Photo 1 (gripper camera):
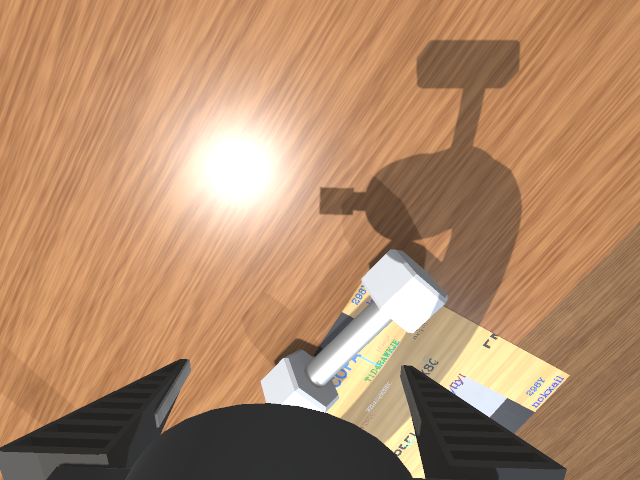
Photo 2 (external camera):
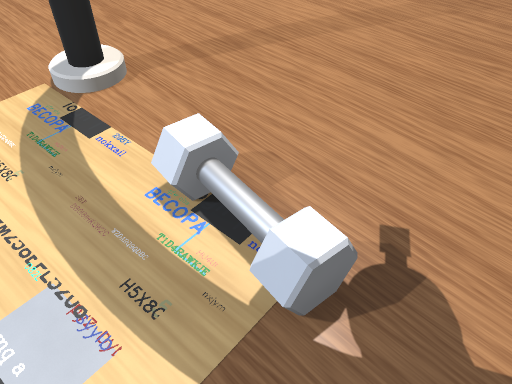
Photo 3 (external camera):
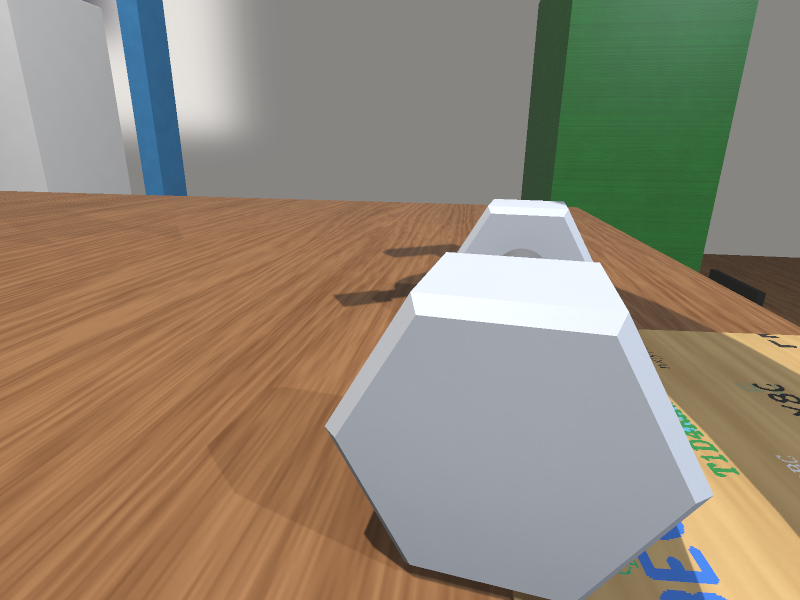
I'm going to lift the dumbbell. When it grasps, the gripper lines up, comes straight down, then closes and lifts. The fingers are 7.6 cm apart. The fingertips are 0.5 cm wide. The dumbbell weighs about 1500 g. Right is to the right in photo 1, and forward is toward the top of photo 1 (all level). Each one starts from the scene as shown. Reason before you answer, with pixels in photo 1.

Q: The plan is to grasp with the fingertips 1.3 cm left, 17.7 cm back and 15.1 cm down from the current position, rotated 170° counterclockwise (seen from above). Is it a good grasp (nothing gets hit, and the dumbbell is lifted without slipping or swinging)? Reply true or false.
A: Open fingertips: (259, 415) and (339, 428)
Their height above the table: 4.5 cm
Way in: clear.
The fingers overlap it by 1.5 cm from their tips.
They meet a corner or a slope.
That's too steep for friction to hold.
Answer: false

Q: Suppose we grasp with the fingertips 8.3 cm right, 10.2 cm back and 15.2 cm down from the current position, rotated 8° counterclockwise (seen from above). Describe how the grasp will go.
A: Open fingertips: (365, 357) and (453, 349)
Their height above the table: 4.4 cm
Way in: clear.
Between the pads: nothing. They close 2.2 cm to the side of it.
Answer: The fingers miss it, and close on air.
